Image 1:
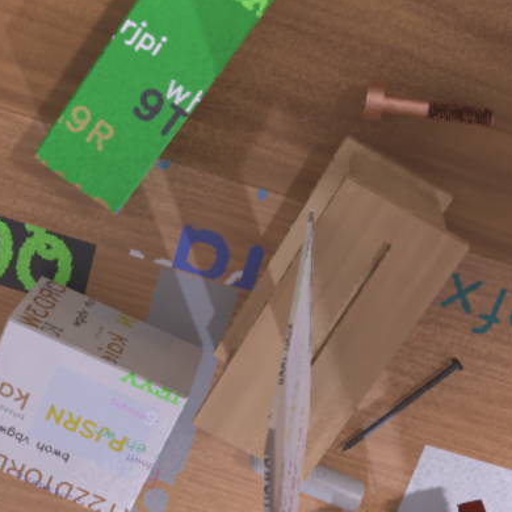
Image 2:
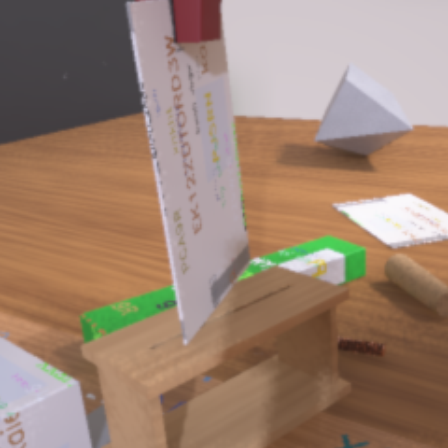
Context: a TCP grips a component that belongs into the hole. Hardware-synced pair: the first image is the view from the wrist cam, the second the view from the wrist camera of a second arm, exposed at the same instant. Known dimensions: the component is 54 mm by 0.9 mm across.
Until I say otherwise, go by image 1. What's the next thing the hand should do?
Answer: Swing the component's back end 2.5 deg towards the camera, pivoting on its tip. Roll it 28.8 deg clockwise, as seen from its back end. Shift the component 4.6 mm right and 5.8 mm away from the camera. Then guide it straight in.
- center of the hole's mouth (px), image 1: [327, 334]
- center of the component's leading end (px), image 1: [310, 314]
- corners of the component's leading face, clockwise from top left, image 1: [310, 213], [314, 214], [309, 405], [306, 405]
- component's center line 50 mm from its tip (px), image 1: [290, 449]
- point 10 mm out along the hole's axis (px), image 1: [326, 355]
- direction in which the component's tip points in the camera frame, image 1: [0.09, -0.37, 0.92]
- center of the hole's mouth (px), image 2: [227, 313]
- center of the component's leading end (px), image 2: [221, 300]
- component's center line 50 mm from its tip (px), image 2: [198, 137]
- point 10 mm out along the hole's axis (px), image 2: [225, 282]
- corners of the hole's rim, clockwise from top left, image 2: [150, 345], [289, 284], [293, 285], [154, 348]
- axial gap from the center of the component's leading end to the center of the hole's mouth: 1.3 mm
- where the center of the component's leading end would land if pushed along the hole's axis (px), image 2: [221, 303]
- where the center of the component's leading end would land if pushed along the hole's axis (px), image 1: [310, 311]

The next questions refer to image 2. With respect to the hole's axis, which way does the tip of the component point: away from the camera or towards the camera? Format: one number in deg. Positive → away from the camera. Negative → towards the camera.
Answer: 1.7

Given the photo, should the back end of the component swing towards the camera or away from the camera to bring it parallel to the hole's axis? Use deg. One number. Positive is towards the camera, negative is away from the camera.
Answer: -1.7

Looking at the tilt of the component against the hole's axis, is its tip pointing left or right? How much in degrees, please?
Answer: right, 2.3 deg

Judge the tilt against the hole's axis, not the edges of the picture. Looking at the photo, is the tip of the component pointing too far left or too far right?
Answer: It's pointing too far right.
